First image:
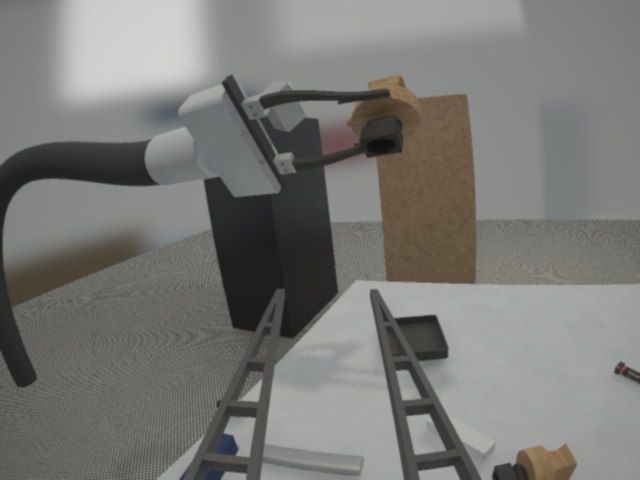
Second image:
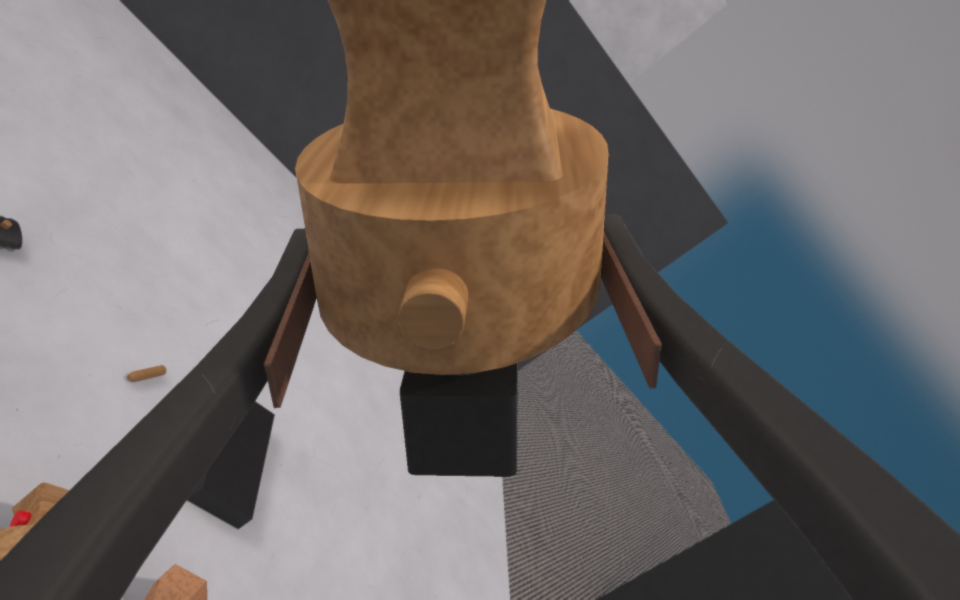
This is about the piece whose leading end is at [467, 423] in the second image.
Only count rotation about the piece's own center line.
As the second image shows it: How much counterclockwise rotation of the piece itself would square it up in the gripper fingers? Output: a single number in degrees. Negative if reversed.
+6
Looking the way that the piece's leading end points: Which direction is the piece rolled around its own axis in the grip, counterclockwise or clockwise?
clockwise
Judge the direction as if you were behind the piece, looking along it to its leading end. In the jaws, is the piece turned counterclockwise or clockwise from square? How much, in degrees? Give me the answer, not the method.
6° clockwise
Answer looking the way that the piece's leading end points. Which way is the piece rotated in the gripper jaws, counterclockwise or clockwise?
clockwise
